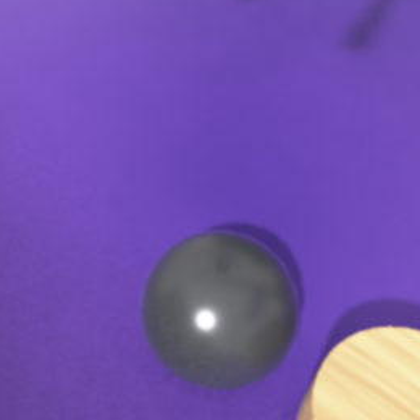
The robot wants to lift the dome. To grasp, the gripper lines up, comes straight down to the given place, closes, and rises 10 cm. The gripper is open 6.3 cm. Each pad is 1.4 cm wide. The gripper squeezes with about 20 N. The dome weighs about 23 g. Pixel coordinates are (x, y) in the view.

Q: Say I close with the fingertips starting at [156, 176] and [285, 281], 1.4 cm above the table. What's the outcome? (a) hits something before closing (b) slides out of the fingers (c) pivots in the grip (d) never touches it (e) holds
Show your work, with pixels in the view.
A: Way in: a finger hits the dome at [275, 282].
Answer: a
